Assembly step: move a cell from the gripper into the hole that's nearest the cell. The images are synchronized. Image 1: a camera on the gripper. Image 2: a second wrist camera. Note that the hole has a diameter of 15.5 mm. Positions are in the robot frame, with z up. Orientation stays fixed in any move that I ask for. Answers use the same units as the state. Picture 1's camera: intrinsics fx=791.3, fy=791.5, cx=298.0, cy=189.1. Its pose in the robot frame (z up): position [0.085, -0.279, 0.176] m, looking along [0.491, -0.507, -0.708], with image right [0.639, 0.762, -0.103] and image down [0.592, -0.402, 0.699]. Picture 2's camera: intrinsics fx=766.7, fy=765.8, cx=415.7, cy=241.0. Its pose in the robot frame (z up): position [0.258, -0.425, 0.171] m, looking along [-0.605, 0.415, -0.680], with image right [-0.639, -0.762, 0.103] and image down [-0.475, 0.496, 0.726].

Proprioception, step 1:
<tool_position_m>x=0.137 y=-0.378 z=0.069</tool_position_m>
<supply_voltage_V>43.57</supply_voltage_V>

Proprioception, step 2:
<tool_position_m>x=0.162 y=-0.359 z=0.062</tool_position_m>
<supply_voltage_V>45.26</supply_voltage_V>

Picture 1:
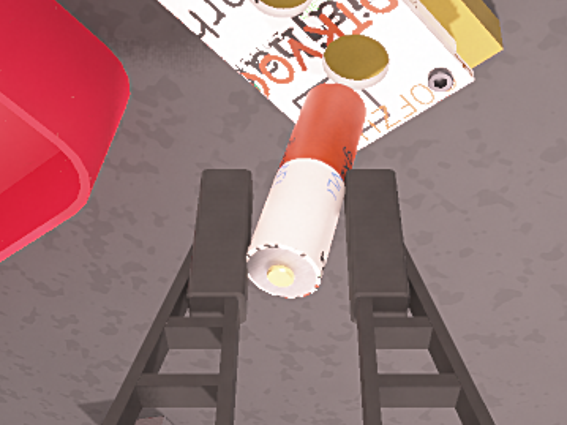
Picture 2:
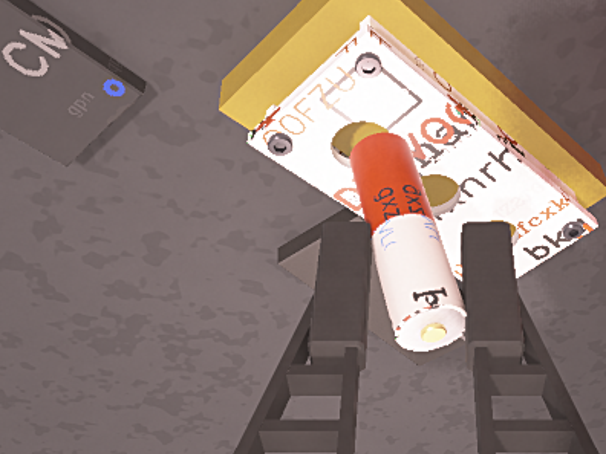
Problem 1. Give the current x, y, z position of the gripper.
x=0.162 y=-0.359 z=0.062
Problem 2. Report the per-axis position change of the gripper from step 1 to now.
x=0.025 y=0.019 z=-0.007
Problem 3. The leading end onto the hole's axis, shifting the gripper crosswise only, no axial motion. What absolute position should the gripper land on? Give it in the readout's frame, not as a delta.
x=0.160 y=-0.353 z=0.062
